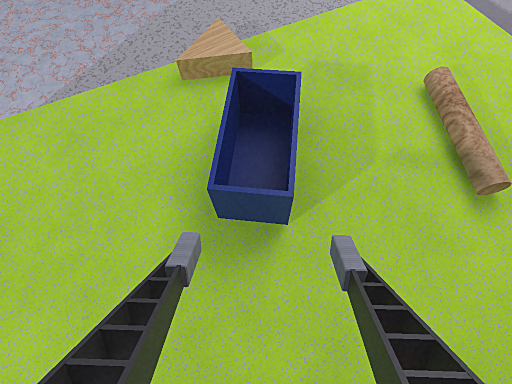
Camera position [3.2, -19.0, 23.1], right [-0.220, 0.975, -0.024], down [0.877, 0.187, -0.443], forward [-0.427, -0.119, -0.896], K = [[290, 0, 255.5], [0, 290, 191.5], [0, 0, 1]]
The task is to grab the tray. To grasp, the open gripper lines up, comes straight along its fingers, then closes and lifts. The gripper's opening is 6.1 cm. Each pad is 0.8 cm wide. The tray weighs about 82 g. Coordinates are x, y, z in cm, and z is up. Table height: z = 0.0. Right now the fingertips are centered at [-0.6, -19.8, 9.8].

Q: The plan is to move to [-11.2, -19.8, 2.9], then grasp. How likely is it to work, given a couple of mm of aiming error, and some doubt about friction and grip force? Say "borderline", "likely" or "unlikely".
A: likely

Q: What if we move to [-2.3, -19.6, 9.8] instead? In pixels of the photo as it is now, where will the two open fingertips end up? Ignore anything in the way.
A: [214, 210] and [337, 212]

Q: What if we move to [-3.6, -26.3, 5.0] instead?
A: [137, 200] and [225, 202]

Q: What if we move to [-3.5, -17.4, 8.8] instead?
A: [261, 204] and [376, 206]

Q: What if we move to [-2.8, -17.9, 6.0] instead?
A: [253, 232] and [353, 234]

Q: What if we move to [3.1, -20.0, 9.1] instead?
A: [172, 325] and [311, 329]

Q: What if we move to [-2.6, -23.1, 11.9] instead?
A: [134, 171] and [269, 173]

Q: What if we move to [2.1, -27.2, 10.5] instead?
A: [18, 260] and [154, 263]
